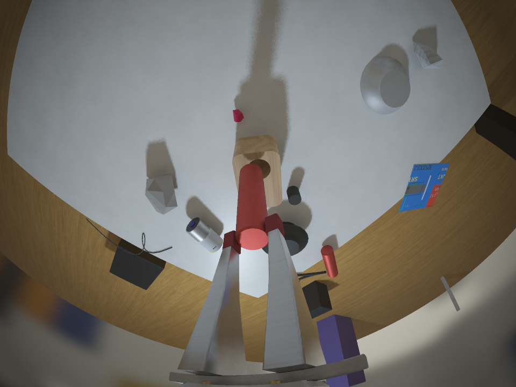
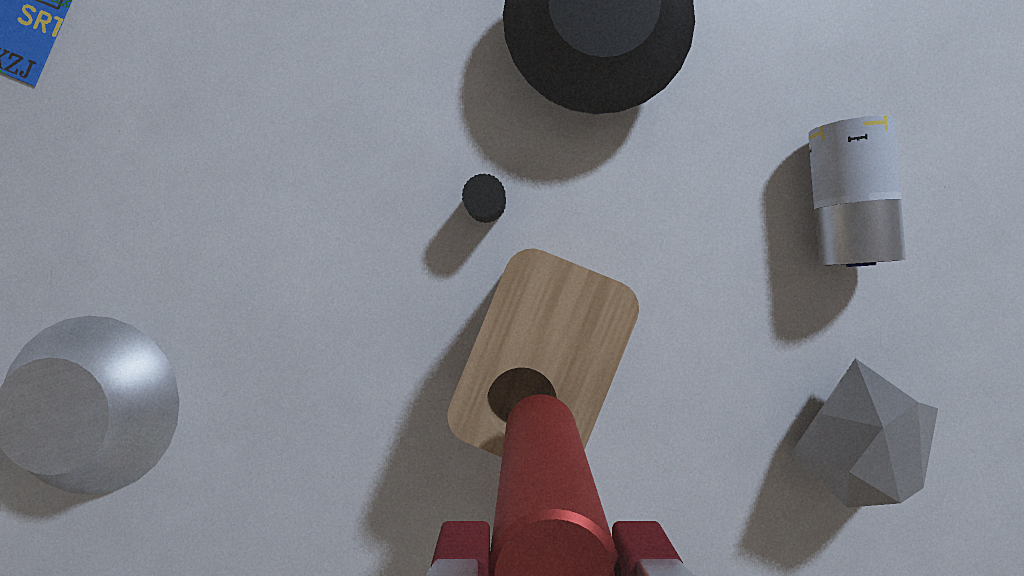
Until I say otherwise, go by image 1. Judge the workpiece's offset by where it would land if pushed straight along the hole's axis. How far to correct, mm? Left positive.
-8.7 mm
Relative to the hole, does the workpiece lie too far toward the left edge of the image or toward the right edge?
It lies too far toward the left edge.
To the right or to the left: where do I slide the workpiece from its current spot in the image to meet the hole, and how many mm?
To the right, 8.7 mm
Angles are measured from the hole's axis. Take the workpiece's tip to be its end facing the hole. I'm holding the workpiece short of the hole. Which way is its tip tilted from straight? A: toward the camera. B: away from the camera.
B
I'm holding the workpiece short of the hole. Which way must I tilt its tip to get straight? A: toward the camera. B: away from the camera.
A
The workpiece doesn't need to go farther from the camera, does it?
Yes, it does.
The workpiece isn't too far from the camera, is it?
No, it isn't.
